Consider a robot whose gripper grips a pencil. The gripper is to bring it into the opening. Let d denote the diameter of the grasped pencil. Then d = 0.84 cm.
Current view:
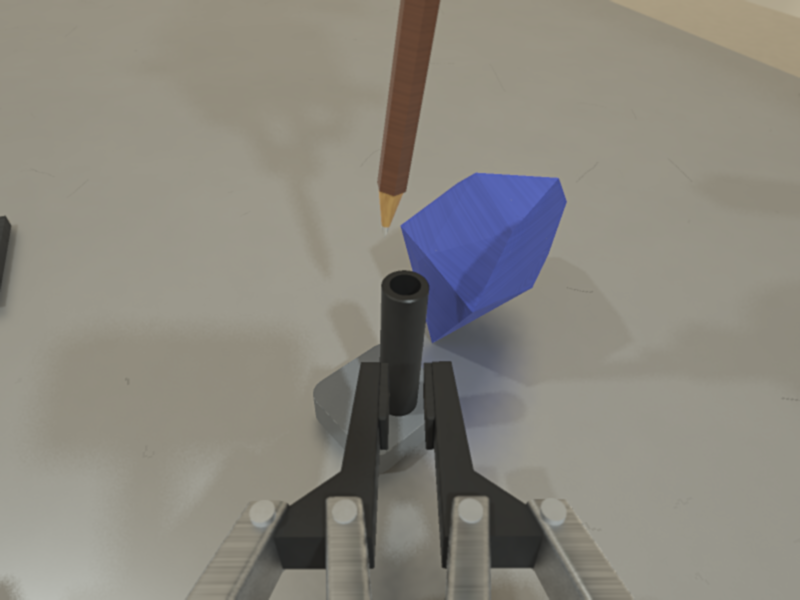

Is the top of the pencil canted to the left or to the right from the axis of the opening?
right
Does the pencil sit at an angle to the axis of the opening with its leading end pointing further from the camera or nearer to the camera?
further
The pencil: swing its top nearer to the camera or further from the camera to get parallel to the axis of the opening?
further
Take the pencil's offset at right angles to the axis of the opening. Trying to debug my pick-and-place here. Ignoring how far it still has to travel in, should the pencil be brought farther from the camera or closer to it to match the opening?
Closer
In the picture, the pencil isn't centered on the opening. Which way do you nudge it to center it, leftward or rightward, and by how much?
Rightward, 6.6 mm
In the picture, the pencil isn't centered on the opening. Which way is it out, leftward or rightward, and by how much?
Leftward, 6.6 mm
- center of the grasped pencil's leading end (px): (384, 236)
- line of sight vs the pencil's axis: 51°
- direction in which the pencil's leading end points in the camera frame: [-0.14, 0.69, 0.71]
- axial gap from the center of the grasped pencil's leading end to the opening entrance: 6.2 mm
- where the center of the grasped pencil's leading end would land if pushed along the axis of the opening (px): (383, 253)
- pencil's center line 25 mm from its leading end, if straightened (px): (385, 157)
